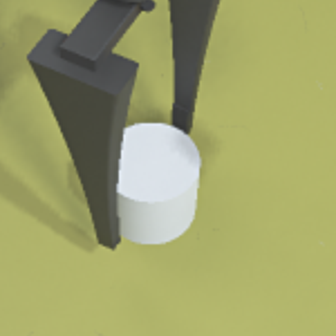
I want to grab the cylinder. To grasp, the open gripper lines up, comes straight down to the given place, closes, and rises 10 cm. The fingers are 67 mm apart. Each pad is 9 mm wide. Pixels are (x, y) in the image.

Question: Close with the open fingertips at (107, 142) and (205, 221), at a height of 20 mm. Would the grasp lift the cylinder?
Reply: Yes.
